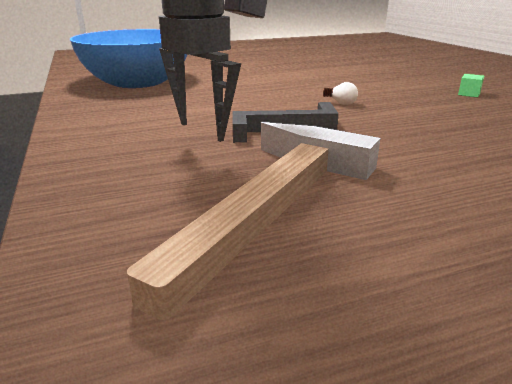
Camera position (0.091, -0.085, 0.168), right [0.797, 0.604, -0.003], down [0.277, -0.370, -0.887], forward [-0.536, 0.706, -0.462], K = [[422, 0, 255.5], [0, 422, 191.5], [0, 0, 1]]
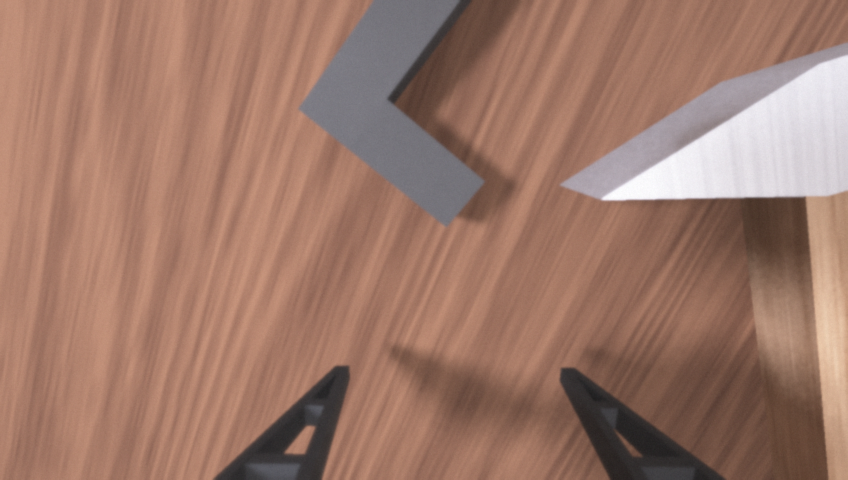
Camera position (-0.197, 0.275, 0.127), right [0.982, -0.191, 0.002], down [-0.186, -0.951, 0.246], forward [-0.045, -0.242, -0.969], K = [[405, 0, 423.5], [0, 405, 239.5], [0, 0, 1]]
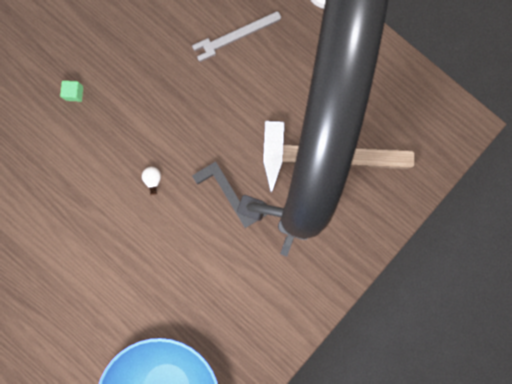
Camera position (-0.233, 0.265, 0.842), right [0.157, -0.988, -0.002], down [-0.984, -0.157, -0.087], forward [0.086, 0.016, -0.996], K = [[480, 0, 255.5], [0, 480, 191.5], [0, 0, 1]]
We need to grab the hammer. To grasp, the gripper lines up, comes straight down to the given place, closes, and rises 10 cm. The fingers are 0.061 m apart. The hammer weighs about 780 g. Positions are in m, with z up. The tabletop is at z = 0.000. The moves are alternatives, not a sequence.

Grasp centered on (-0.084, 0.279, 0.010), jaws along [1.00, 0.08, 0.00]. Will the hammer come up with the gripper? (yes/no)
no

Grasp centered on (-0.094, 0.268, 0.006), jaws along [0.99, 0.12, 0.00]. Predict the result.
A finger hits the hammer on the way in.
